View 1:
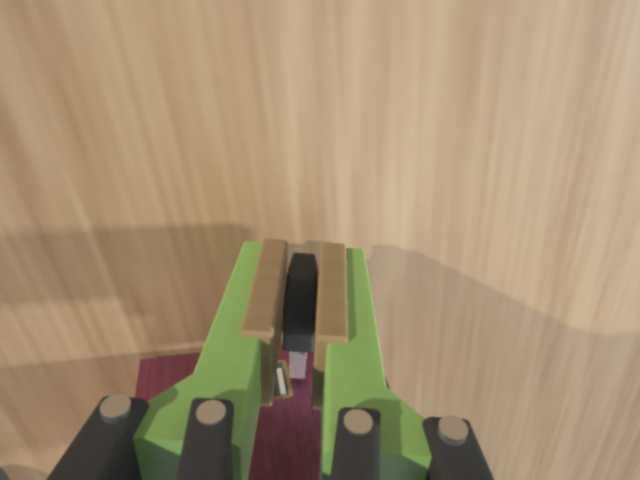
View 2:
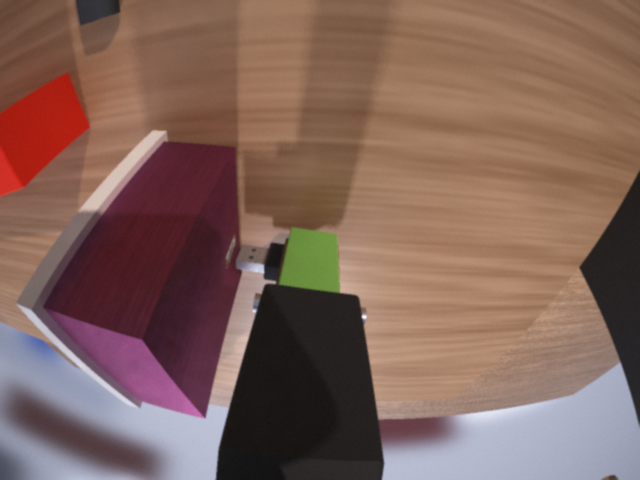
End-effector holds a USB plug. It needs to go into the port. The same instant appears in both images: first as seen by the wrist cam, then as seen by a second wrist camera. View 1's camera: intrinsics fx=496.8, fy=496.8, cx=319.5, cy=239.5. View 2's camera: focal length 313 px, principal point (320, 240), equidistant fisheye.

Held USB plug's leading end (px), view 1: (298, 363)
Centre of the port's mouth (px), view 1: (278, 378)
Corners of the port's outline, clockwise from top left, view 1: (267, 364), (283, 362), (289, 394), (272, 396)
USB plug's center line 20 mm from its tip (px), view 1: (300, 310)
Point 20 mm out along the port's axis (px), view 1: (279, 326)
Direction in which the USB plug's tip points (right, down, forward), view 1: [-0.06, 0.85, 0.53]
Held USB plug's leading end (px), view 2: (239, 256)
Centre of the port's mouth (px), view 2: (230, 250)
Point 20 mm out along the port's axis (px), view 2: (279, 257)
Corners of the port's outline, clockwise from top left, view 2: (234, 235), (235, 243), (227, 265), (226, 257)
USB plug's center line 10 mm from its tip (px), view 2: (262, 259)
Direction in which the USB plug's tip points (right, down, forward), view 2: [-0.99, -0.14, -0.05]
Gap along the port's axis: 2.4 mm
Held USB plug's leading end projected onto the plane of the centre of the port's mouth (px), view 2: (233, 255)
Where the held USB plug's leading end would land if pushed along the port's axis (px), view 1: (297, 369)
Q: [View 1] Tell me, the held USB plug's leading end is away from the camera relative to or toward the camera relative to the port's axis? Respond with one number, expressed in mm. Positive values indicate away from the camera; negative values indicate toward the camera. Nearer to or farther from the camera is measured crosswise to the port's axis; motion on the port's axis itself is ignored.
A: 3.9
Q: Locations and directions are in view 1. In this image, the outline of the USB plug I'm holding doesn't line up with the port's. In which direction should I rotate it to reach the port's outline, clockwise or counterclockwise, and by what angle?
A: Counterclockwise, 13.0°.
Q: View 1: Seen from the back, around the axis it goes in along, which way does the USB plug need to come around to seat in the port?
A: Counterclockwise
